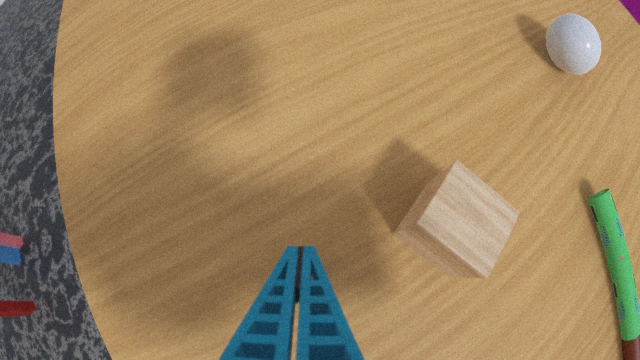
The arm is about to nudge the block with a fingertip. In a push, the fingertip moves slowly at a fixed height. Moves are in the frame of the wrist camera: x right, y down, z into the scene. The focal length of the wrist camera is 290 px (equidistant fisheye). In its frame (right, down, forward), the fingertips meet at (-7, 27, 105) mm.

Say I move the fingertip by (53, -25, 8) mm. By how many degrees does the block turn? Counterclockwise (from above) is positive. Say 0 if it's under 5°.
-39
